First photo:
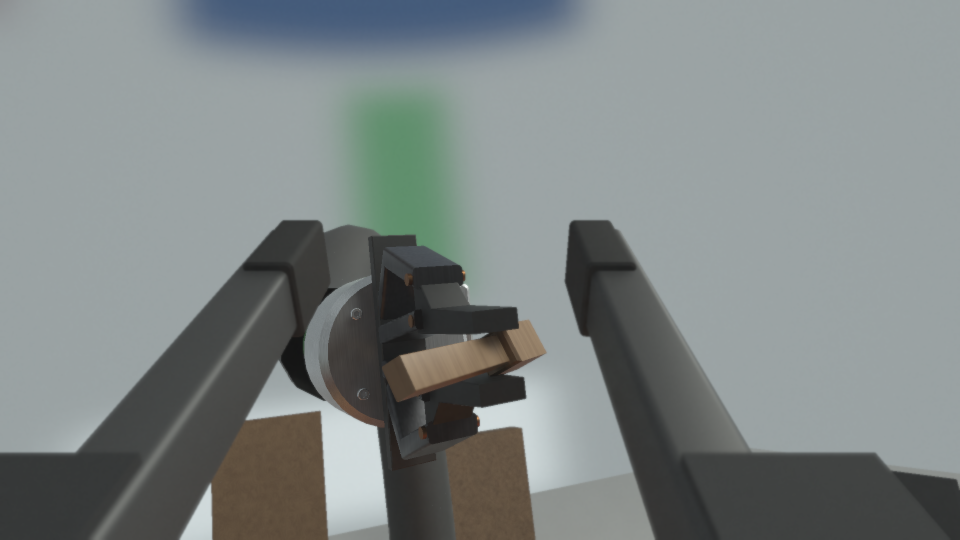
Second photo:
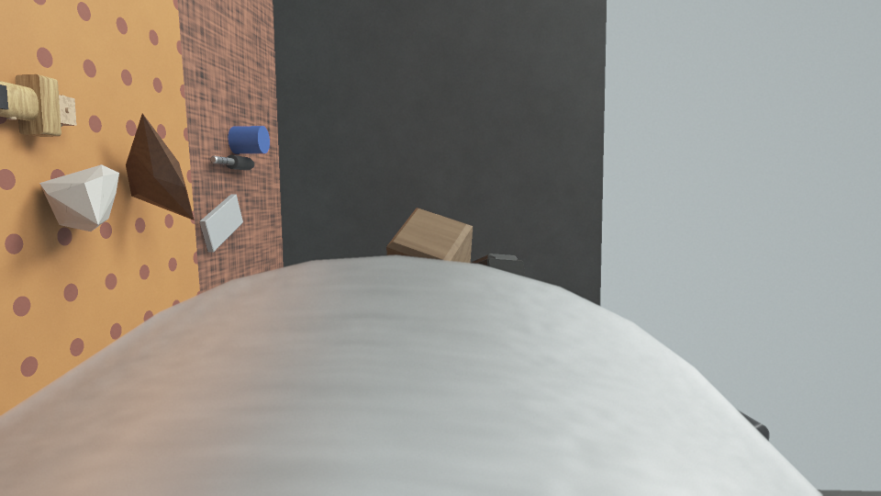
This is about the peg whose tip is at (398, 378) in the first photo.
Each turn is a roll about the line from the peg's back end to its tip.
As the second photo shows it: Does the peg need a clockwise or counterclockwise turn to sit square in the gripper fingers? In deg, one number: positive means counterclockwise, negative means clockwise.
24
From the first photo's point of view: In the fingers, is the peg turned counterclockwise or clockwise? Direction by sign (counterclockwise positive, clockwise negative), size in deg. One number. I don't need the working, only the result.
24
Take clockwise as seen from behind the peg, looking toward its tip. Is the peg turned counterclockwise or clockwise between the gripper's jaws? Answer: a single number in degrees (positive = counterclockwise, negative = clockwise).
-24
